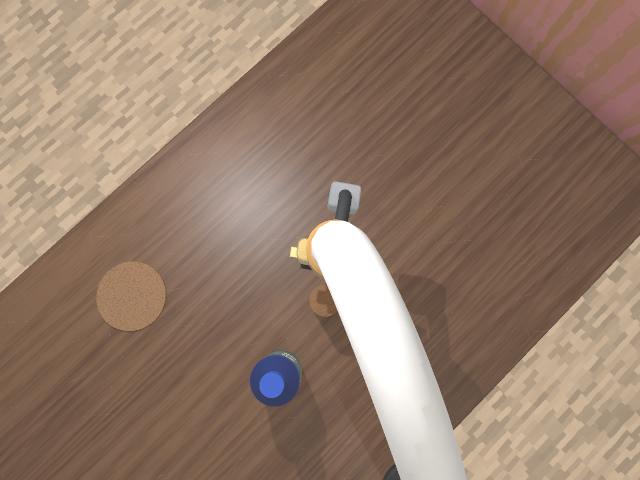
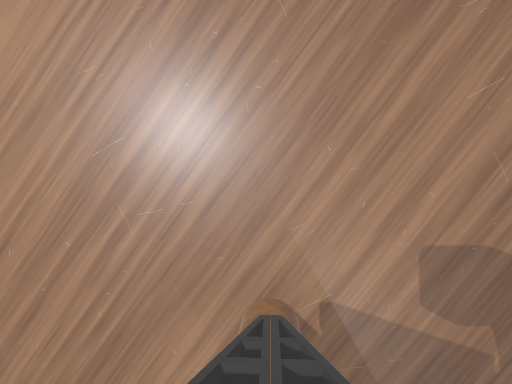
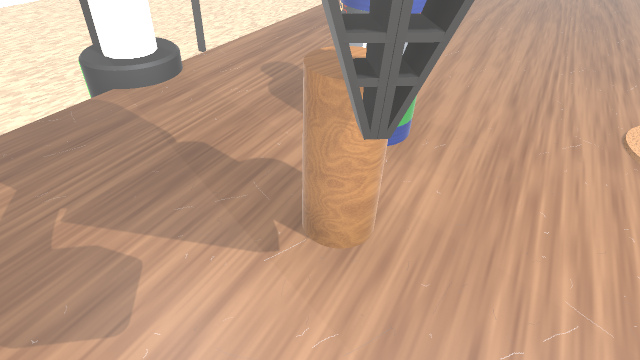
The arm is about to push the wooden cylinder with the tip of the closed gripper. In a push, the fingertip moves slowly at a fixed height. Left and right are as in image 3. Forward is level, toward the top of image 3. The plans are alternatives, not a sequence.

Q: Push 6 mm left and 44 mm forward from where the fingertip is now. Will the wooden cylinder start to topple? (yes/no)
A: yes

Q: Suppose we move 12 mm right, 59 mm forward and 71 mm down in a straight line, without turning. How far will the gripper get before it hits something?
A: About 25 mm

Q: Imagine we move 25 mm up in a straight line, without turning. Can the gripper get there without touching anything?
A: Yes
